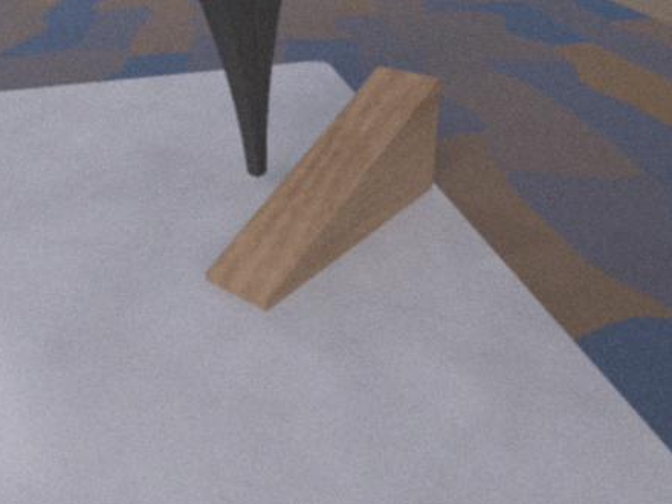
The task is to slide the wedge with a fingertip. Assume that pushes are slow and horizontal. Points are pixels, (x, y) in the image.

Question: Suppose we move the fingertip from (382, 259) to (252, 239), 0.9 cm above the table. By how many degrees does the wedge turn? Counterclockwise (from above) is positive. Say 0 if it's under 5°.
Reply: -21
